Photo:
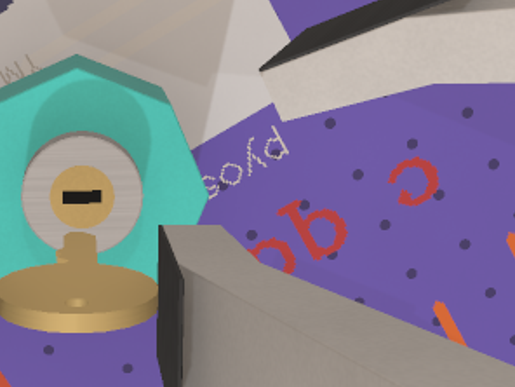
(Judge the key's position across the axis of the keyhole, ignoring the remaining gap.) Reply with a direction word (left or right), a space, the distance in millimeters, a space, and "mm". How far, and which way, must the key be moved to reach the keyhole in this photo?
right 1 mm

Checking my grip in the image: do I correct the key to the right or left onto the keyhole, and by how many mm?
Right, 1 mm

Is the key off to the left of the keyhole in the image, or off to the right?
It's off to the left.

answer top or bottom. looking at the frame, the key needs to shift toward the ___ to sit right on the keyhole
top
